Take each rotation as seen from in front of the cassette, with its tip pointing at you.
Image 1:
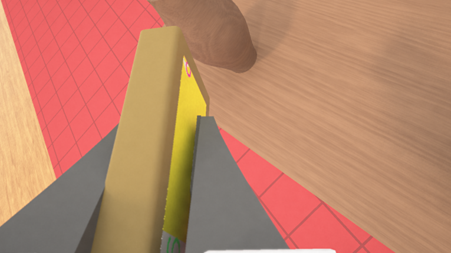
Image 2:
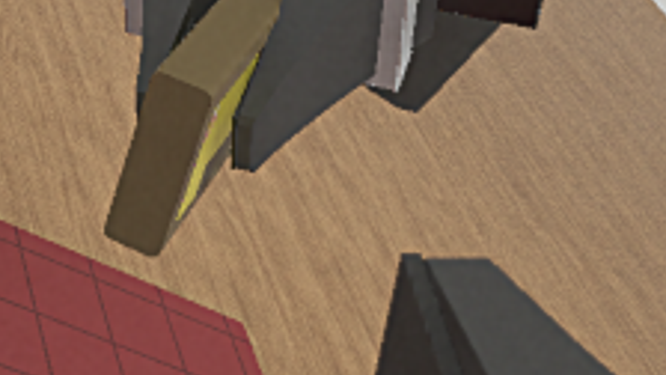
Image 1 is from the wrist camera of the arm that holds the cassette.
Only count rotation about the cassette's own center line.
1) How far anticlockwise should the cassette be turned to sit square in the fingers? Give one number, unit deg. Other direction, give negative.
11
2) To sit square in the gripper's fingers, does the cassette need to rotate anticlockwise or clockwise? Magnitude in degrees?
anticlockwise, 11°
